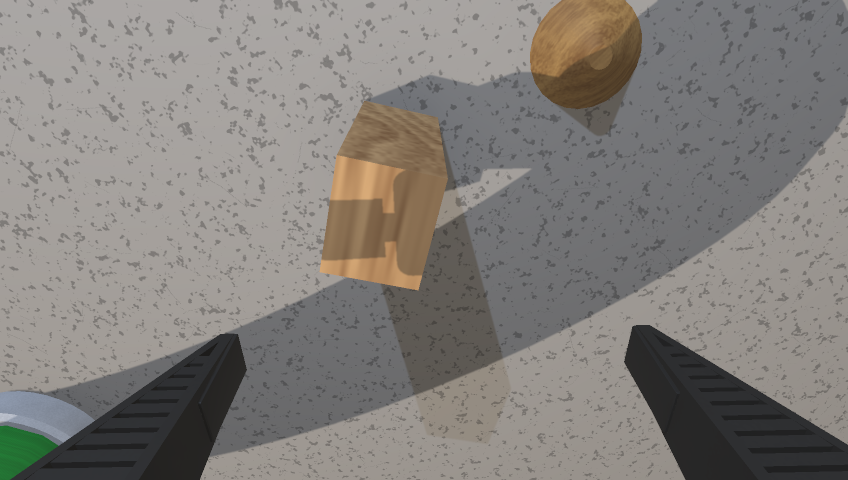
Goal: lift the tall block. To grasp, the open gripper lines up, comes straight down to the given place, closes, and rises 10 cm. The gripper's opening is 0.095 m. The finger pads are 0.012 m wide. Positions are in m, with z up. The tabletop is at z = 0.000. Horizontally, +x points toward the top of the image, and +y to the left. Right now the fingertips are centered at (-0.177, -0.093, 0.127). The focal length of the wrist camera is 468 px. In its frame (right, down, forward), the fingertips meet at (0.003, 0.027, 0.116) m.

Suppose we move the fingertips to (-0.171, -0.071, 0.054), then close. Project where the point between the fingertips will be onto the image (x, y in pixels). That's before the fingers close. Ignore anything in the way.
(372, 207)

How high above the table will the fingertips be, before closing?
0.054 m

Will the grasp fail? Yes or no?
No

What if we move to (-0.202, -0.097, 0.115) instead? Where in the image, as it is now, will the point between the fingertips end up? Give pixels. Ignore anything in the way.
(448, 386)

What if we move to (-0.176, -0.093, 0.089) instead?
(431, 263)

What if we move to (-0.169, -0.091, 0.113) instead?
(427, 287)

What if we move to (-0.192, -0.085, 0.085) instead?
(406, 297)

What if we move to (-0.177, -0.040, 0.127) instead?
(221, 349)

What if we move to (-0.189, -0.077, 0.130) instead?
(371, 391)

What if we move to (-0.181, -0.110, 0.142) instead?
(513, 403)
